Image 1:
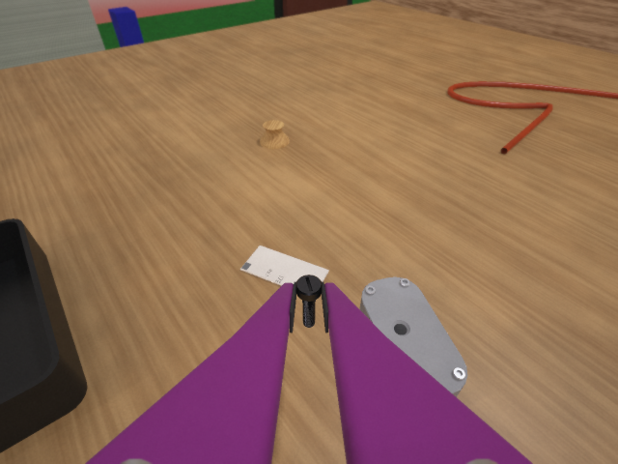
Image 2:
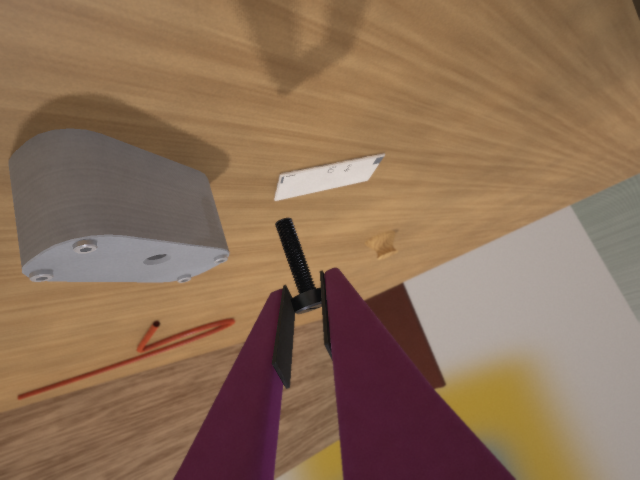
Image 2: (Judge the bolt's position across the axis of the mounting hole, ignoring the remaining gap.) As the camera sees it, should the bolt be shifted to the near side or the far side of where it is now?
the far side
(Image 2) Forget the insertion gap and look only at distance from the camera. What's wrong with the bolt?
Too close to the camera.
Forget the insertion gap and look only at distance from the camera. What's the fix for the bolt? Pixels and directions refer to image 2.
Move it away from the camera.
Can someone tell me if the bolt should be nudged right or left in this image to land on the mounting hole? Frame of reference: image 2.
It should be nudged left.
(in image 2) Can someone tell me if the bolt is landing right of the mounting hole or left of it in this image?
It's landing right of it.
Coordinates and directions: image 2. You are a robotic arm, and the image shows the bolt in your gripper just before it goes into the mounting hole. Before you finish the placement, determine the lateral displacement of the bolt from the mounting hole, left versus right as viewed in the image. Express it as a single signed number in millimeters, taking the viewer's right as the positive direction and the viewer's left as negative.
+35 mm
